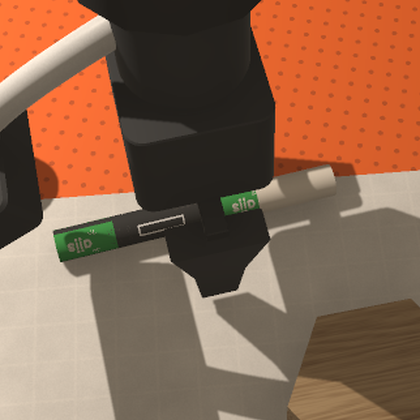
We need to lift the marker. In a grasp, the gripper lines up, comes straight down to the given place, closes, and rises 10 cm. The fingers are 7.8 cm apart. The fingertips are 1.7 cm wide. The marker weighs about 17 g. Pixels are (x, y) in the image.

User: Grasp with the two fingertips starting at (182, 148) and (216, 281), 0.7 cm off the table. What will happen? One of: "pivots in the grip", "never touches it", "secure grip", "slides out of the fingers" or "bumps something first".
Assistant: secure grip
